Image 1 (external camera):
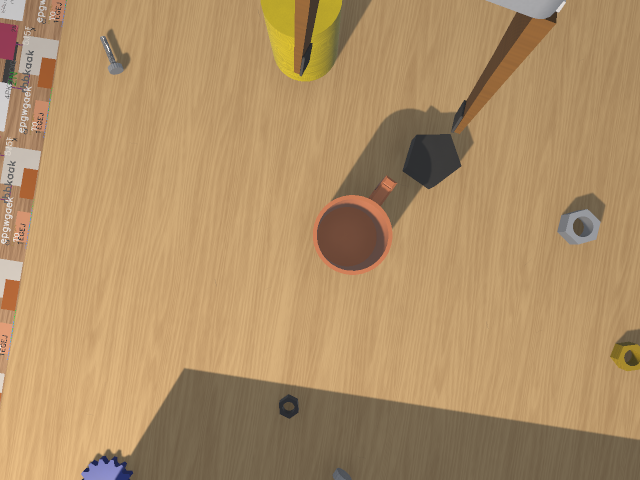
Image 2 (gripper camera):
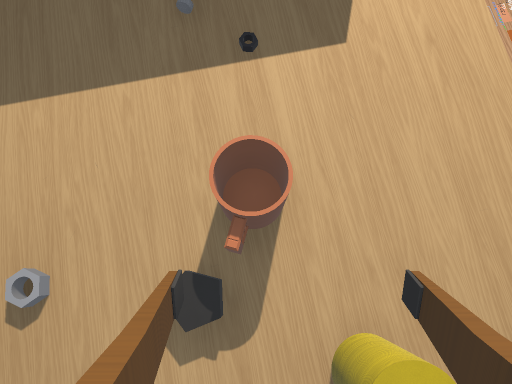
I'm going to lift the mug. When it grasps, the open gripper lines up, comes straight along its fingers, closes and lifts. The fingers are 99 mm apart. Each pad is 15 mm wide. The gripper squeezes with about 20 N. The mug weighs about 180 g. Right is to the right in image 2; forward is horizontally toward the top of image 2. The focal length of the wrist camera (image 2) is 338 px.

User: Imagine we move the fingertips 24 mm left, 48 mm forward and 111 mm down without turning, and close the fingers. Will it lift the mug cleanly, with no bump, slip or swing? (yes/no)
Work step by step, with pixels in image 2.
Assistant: Open fingertips: (185, 217) and (308, 217)
Their height above the table: 84 mm
Way in: clear.
The fingers overlap it by 2 mm from their tips.
They meet a corner or a slope.
That's too steep for friction to hold.
Answer: no
